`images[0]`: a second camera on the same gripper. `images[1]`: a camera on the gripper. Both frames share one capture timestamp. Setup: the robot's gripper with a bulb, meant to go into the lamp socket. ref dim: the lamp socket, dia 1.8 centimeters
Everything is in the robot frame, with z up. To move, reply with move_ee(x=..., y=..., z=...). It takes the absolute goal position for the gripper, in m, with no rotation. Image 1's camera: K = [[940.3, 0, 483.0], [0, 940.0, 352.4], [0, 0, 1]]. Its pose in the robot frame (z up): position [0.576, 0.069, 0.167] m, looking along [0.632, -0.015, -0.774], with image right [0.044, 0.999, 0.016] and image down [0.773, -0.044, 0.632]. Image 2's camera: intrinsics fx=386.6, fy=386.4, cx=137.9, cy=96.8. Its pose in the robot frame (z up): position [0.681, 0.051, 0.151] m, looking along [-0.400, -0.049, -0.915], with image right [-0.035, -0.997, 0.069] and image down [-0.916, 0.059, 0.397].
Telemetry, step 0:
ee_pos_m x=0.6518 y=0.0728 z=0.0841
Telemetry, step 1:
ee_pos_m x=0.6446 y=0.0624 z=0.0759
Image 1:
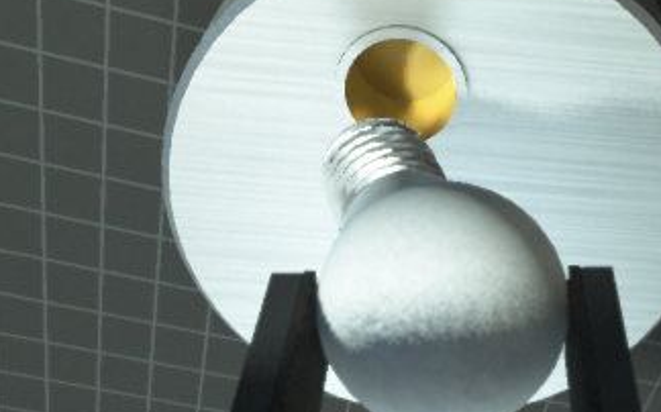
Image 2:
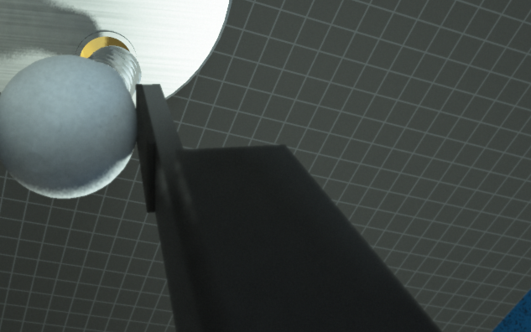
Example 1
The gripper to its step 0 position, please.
move_ee(x=0.6518, y=0.0728, z=0.0841)
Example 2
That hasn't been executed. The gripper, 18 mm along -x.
move_ee(x=0.6266, y=0.0624, z=0.0759)
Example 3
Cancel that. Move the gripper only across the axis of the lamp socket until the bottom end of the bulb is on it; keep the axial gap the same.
move_ee(x=0.6416, y=0.0654, z=0.0759)
